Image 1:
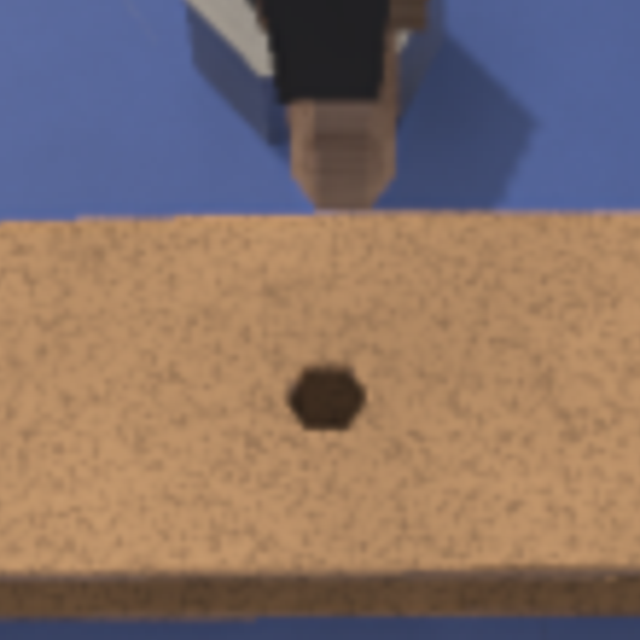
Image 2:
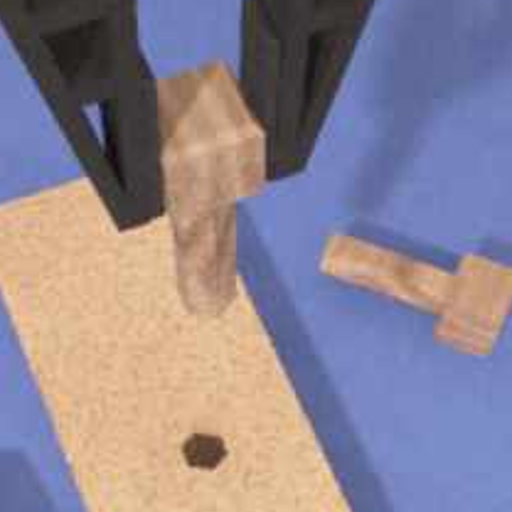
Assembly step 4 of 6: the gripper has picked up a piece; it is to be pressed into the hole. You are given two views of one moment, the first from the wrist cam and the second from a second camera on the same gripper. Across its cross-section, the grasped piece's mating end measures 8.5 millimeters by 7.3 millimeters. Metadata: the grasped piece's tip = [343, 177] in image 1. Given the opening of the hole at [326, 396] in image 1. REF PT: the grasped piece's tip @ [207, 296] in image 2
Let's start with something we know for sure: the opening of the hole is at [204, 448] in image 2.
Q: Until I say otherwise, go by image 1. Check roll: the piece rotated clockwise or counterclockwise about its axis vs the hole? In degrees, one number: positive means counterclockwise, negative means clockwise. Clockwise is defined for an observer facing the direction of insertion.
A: 0
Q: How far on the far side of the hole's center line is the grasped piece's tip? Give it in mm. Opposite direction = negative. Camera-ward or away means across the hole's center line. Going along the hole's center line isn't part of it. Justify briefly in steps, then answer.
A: Image 1: leading end at [343, 177], hole at [326, 396]
Image 2: leading end at [207, 296], hole at [204, 448]
Let g be the gap along the axis, d the offset away from image 1's camera, and s the offset to the right in image 1
s ≈ 2.7 mm
In image 1 it looks 18.0 mm out along the axis: 0.48 g + 0.88 d - 0.01 s = 18.0
In image 2 it looks 21.3 mm out along the axis: 0.45 g - 0.37 d + 0.81 s = 21.3
Solving: g = 41.0 mm, d = -1.9 mm
Final answer: -1.9
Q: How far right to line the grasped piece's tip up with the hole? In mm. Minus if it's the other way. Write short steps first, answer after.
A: Leading end at [343, 177], hole at [326, 396]
Gap along the axis ≈ 40.7 mm
Pushed straight in, it lands at [354, 410]
Its miss has a component of 27.3 px right
Scale that way ≈ 10.05 px/mm
Offset = 27.3 / 10.05 = 2.7 mm
Final answer: -2.7
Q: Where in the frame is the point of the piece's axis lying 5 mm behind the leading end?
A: [343, 140]
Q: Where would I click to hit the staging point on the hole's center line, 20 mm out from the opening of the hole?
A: [318, 292]
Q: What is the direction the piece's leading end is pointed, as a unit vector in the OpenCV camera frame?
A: [0.01, 0.36, 0.93]
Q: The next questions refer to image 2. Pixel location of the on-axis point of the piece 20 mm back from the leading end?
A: [201, 201]
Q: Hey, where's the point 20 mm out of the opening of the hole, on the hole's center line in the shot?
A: [204, 390]
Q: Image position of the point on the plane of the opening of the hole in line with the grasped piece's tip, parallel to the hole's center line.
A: [207, 432]
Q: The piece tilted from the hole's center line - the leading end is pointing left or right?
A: right
